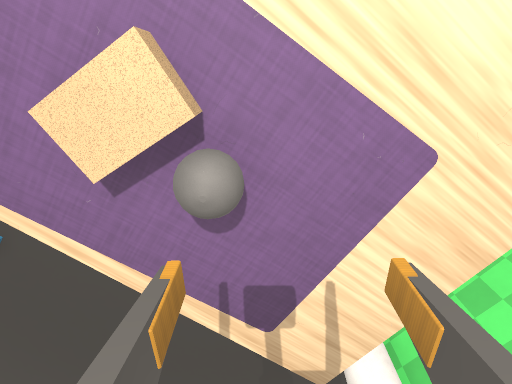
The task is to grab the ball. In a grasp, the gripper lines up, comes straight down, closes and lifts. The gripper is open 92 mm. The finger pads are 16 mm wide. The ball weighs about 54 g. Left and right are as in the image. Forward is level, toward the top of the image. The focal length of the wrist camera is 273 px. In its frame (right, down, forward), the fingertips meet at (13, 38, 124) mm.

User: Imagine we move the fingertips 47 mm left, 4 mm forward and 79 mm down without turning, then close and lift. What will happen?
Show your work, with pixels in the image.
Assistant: Open fingertips: (146, 196) and (274, 193)
Their height above the table: 51 mm
Way in: clear.
The fingers overlap it by 4 mm from their tips.
They meet a corner or a slope.
That's too steep for friction to hold.
Answer: It slips out of the fingers as they lift.

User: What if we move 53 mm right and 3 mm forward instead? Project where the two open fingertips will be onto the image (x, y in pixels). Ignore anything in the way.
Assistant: (301, 273) and (509, 271)

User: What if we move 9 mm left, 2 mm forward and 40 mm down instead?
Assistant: (185, 226) and (342, 224)

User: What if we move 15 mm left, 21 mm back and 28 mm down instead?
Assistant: (174, 272) and (333, 270)

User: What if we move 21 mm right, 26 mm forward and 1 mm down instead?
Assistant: (228, 226) and (449, 223)

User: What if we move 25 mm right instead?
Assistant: (238, 277) and (443, 275)

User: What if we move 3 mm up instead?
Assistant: (182, 281) and (389, 279)
